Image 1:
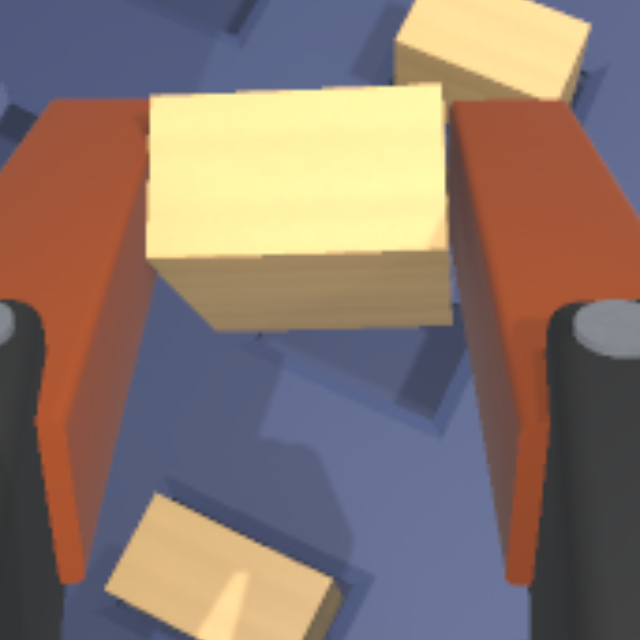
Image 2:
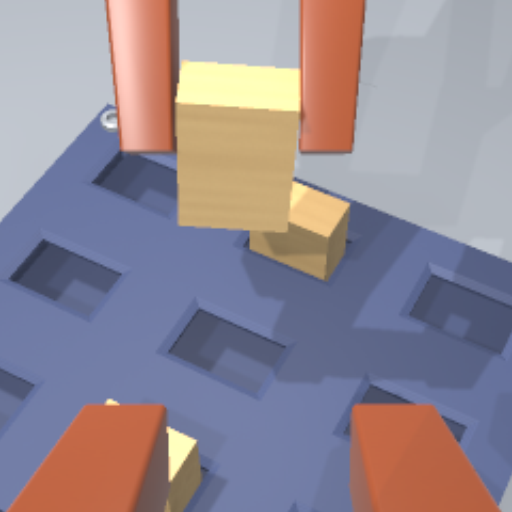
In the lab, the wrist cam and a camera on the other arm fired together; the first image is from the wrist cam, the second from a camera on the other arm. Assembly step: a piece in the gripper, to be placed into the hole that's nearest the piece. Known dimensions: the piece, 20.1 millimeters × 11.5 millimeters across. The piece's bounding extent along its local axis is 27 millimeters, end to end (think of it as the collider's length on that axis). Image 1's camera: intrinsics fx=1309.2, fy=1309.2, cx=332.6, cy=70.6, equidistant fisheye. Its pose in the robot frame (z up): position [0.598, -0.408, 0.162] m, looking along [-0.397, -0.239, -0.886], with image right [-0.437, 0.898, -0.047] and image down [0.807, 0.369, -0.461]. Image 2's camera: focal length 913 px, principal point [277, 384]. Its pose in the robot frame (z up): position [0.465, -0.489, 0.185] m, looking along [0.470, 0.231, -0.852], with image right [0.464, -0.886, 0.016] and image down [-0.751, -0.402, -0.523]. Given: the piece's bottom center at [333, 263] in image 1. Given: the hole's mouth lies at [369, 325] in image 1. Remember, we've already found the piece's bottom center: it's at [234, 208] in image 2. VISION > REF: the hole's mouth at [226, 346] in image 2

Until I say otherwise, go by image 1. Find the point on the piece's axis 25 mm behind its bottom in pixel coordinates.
[297, 178]

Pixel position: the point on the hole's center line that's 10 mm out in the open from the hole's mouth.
[367, 299]

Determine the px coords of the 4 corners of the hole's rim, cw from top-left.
[308, 235], [482, 311], [432, 418], [254, 337]

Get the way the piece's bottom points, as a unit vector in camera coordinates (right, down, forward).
[0.10, 0.37, 0.92]

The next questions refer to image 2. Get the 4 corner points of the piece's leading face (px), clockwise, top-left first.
[183, 184], [288, 191], [287, 233], [178, 225]

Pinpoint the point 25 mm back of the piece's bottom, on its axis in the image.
[239, 95]

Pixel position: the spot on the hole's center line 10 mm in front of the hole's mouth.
[225, 320]

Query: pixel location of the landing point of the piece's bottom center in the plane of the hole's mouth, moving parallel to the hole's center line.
[238, 326]

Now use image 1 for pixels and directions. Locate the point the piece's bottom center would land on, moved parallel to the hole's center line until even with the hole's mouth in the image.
[349, 373]

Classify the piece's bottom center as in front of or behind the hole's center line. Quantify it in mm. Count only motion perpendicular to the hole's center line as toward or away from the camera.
In front, 5.5 mm

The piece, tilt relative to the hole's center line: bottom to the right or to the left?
Right

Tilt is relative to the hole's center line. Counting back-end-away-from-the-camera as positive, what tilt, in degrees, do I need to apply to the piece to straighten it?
5.3 degrees

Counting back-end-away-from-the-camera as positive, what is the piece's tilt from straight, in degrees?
-5.3 degrees

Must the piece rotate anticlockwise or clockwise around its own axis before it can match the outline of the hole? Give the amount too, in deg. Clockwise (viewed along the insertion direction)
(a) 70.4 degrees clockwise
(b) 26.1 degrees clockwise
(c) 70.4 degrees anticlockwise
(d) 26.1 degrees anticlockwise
b

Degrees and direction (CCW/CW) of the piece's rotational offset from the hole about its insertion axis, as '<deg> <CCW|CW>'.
26.1 CCW

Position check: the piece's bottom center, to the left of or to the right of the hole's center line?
Left

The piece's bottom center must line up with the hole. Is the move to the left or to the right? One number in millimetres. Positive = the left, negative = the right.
-2.9

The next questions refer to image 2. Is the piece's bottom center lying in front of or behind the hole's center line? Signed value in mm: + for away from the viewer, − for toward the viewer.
5.5

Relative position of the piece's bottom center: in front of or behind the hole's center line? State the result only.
Behind
